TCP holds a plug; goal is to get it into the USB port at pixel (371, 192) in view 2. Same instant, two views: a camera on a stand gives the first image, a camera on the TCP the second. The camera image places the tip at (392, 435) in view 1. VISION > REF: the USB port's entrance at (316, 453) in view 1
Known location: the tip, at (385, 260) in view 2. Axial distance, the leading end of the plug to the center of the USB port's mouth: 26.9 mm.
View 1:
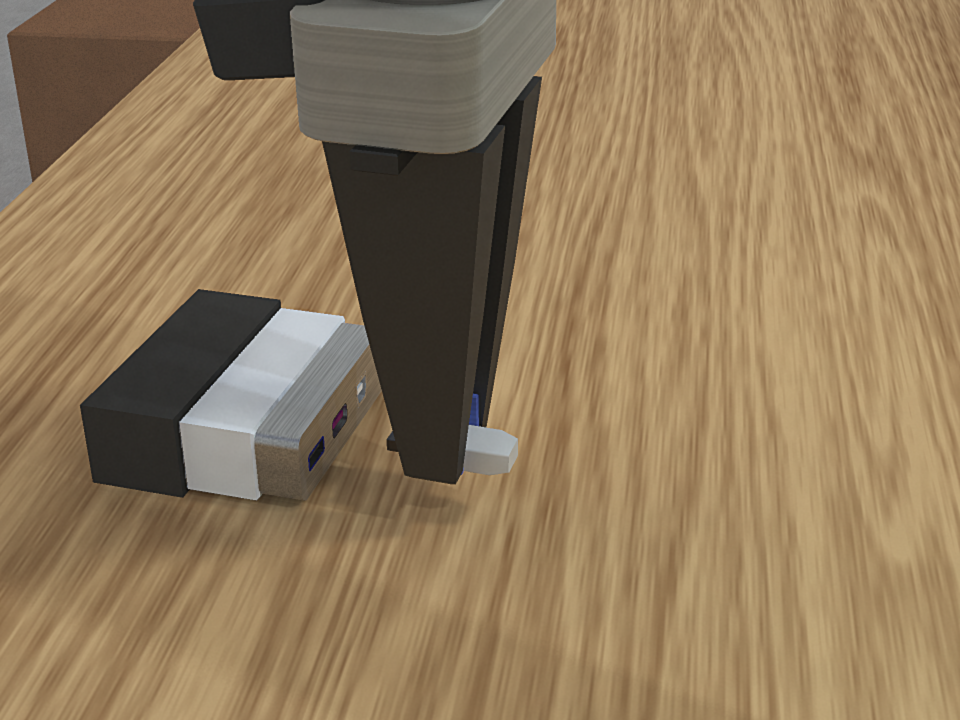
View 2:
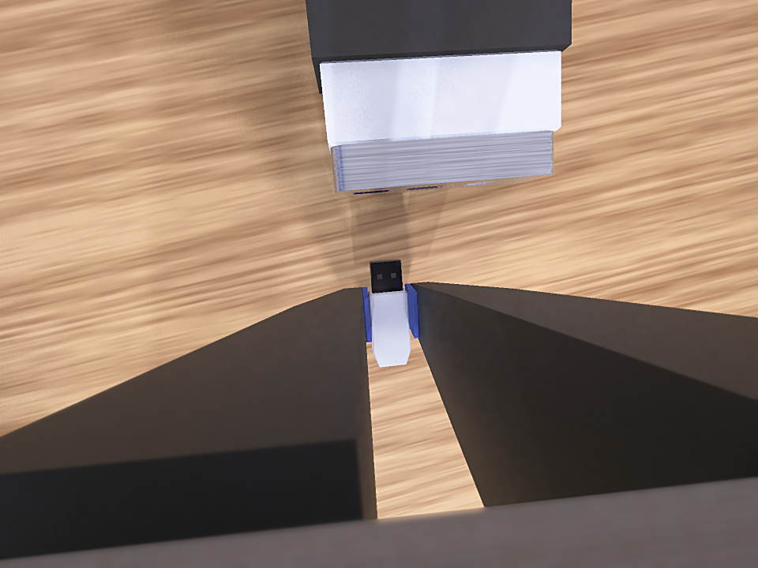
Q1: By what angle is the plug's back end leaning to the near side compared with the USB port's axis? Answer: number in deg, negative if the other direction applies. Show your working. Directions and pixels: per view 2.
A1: If it were straight, the plug would be seen about 96° from end-on
It's seen about 96° from end-on
Its back end leans 96 - 96 = 0°
Final answer: 0
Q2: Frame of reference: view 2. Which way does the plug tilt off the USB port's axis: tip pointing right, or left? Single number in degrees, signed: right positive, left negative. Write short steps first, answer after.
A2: Tip at (385, 260)
30 mm back along its center line: (390, 335)
If it were straight, that would be at (391, 335)
The difference has a component of 1.0 px left
At about 2.5 px/mm, that's 1.0 / 2.5 = 0.4 mm
Its back end leans asin(0.4 / 30) = 1° that way, so its tip points right
Final answer: 1
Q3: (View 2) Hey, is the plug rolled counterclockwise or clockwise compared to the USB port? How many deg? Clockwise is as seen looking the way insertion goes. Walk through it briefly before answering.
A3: Across its tip, its midline runs from (369, 261) to (400, 259)
Matched to the USB port, that would run from (369, 261) to (400, 259)
So it's rolled about 0°
Final answer: 0°
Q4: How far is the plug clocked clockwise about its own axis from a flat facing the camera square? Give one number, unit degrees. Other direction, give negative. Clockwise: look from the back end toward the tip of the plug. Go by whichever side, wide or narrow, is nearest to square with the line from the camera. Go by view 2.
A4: 6
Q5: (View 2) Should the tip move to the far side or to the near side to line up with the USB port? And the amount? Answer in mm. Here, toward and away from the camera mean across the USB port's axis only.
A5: 10.1 mm to the far side
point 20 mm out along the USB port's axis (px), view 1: (372, 462)
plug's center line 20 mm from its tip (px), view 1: (450, 445)
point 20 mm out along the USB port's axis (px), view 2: (375, 242)
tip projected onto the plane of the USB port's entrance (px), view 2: (379, 188)
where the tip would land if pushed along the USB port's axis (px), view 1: (317, 424)
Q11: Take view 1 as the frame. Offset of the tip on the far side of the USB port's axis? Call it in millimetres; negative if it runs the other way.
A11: -4.0
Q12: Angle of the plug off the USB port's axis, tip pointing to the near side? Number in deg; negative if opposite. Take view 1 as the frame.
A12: 0
